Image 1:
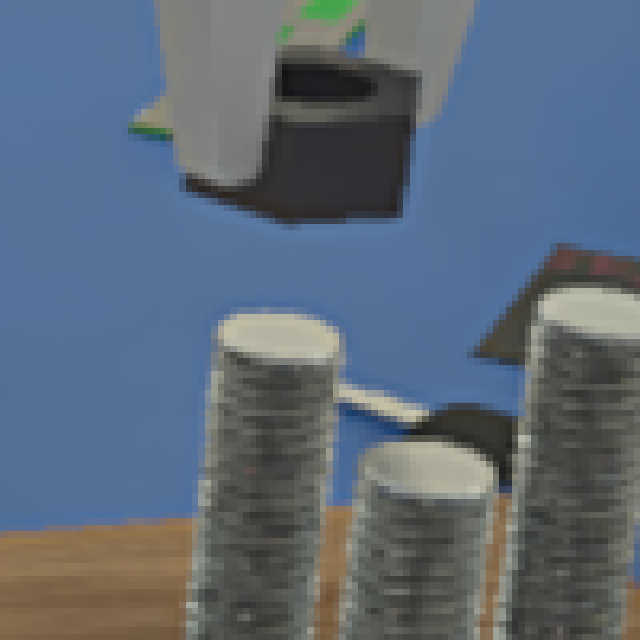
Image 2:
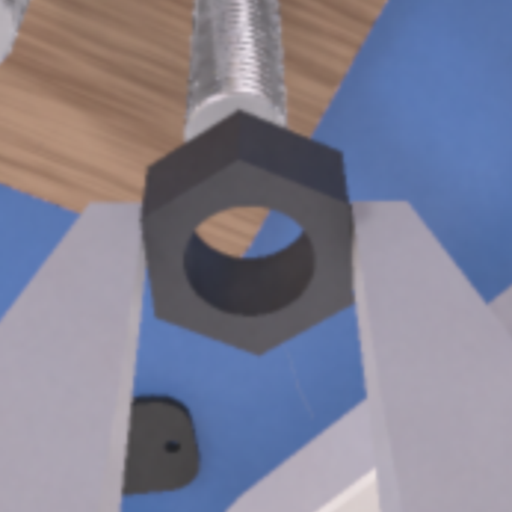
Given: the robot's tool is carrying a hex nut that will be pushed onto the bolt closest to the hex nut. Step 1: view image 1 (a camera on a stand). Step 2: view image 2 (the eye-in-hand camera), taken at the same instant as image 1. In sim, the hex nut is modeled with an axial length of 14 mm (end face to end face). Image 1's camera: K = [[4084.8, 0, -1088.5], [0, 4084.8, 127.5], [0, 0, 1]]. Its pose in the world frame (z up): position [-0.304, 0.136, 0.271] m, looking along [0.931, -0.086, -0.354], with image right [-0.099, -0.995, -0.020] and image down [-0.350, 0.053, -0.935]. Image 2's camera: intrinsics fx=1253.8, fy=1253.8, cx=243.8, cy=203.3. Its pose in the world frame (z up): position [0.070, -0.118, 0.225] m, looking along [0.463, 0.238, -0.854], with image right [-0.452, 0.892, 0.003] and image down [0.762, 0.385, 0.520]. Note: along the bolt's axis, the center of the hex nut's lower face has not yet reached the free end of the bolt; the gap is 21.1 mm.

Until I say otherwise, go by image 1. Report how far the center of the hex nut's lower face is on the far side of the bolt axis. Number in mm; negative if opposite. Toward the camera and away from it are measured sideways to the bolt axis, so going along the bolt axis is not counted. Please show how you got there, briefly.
Image 1: leading end at [296, 185], bolt at [280, 334]
Image 2: leading end at [249, 206], bolt at [236, 140]
Let g be the gap along the axis, d the offset away from image 1's camera, and s the offset to the right in image 1
s ≈ 0.0 mm
In image 1 it looks 18.6 mm out along the axis: 0.92 g + 0.39 d = 18.6
In image 2 it looks 1.8 mm across the axis (right is positive): -0.79 d - 0.62 s = 1.8
Solving: g = 21.2 mm, d = -2.3 mm
=> -2.3
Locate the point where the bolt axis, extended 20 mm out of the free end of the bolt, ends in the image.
[296, 187]
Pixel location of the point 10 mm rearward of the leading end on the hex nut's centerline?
[304, 109]
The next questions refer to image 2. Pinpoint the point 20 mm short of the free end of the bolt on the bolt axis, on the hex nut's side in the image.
[235, 210]
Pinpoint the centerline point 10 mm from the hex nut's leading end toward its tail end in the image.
[249, 247]
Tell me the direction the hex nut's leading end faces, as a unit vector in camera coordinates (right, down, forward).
[0.00, -0.52, 0.85]
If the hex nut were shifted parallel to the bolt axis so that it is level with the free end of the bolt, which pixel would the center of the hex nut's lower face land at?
[248, 131]
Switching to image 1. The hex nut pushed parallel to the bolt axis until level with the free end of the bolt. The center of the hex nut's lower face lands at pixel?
[279, 341]
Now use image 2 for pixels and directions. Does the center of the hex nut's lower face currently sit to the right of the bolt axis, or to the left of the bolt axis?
right
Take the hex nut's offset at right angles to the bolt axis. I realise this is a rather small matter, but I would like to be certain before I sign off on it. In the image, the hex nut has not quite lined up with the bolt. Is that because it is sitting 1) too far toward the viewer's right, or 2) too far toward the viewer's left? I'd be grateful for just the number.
1
